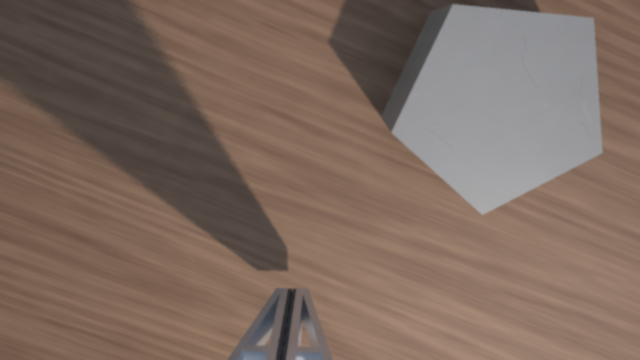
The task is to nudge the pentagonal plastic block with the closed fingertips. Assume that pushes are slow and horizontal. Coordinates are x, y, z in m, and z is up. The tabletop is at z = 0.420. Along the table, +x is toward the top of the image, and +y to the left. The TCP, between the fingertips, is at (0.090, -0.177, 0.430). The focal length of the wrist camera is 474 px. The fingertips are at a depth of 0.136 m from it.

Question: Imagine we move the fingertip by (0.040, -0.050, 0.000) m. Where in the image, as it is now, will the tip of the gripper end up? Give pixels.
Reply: (480, 167)

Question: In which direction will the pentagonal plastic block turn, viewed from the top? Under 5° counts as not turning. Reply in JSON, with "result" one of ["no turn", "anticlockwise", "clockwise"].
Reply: {"result": "anticlockwise"}
